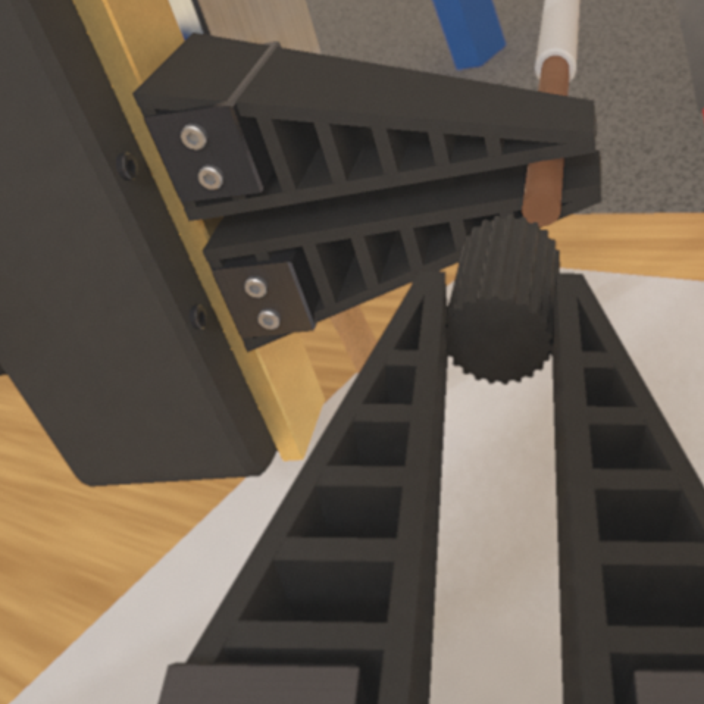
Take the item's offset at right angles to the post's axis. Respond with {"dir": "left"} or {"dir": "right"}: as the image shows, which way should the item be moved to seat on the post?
{"dir": "right"}
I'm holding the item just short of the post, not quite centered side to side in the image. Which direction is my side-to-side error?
Leftward.
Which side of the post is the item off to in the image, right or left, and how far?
Left, 4.1 mm
